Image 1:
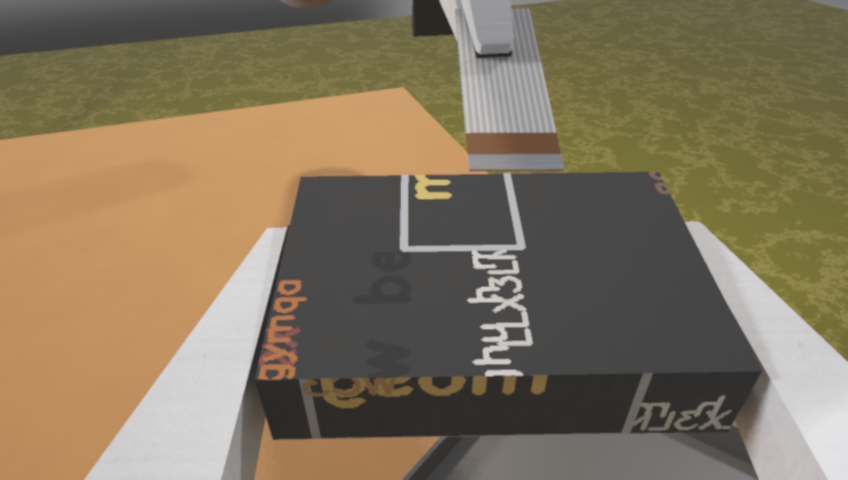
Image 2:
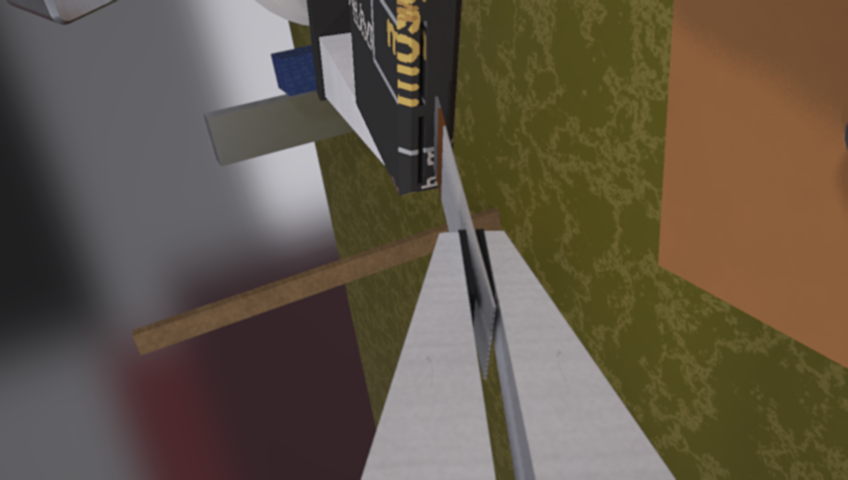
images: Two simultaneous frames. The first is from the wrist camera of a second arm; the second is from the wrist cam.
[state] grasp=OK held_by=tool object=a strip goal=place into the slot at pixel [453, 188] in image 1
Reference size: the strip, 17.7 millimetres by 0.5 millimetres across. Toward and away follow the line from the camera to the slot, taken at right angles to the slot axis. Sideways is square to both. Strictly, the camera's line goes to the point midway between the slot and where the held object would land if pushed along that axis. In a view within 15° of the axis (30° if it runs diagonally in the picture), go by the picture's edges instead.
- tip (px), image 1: [516, 170]
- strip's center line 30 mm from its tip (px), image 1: [501, 70]
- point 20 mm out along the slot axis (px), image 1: [448, 129]
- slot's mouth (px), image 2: [423, 66]
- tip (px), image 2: [435, 134]
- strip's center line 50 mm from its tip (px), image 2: [484, 327]
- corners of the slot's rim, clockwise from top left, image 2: [421, 22], [427, 21], [425, 105], [419, 106]
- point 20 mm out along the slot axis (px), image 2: [459, 121]
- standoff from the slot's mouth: 6.4 mm
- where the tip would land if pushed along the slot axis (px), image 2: [425, 117]
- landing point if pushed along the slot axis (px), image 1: [521, 191]
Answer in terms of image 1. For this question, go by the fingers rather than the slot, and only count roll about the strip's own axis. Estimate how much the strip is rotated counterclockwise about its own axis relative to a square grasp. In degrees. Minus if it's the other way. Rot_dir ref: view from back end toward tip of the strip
-0.6
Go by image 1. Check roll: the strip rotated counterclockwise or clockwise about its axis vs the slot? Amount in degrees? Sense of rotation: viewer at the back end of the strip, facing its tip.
counterclockwise, 0.8°
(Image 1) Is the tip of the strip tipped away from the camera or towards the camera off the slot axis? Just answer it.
away
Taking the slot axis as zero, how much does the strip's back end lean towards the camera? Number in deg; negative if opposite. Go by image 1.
10.8
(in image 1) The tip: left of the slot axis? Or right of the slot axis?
right
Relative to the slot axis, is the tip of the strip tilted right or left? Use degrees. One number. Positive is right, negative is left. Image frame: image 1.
-1.9
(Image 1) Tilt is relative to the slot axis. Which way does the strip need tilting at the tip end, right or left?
Right
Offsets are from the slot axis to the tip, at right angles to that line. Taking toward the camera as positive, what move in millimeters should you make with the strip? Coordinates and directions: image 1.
3.0 mm
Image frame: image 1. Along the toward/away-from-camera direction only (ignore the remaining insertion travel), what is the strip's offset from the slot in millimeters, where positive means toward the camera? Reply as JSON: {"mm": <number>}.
{"mm": -3.0}
